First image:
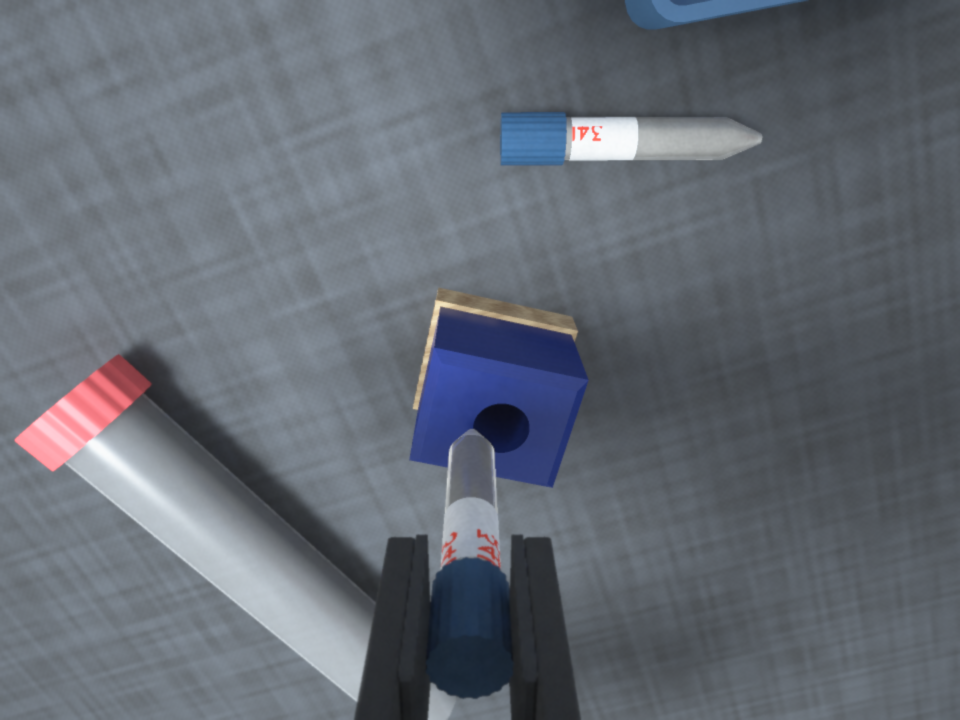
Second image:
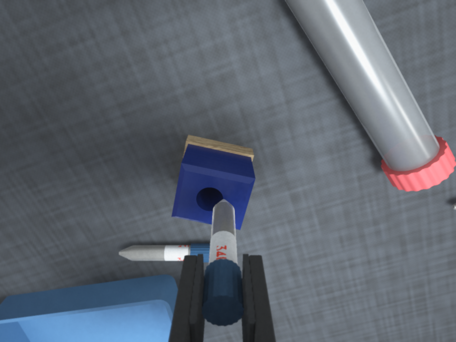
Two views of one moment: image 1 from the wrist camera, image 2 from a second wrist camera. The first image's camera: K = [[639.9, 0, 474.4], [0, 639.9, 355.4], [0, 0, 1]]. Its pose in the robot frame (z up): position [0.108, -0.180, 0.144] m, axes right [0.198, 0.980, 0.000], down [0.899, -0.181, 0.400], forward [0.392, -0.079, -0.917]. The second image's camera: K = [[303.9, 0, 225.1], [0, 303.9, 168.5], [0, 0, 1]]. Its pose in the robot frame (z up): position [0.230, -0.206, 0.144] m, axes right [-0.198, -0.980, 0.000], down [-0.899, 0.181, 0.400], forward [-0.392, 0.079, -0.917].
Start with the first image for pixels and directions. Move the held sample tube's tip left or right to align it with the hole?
Right

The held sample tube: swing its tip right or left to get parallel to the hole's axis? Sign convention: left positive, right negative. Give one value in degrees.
0.0
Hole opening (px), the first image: (501, 428)
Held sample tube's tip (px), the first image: (471, 433)
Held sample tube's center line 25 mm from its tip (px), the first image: (471, 514)
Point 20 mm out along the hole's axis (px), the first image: (505, 489)
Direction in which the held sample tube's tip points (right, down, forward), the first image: [0.00, -0.40, 0.92]
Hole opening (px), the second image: (209, 199)
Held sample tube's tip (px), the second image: (223, 201)
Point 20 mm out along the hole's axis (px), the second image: (207, 227)
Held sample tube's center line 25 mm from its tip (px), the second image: (223, 239)
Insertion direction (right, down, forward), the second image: [0.00, -0.40, 0.92]
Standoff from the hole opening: 1.8 mm
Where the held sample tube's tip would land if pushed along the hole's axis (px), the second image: (223, 199)
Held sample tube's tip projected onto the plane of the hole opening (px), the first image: (471, 428)

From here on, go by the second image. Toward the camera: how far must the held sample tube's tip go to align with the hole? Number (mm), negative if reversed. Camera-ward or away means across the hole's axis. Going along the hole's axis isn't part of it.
-0.4

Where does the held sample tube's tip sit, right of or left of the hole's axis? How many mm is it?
5.7 mm right

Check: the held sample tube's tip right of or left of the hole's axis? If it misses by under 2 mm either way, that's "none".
Right
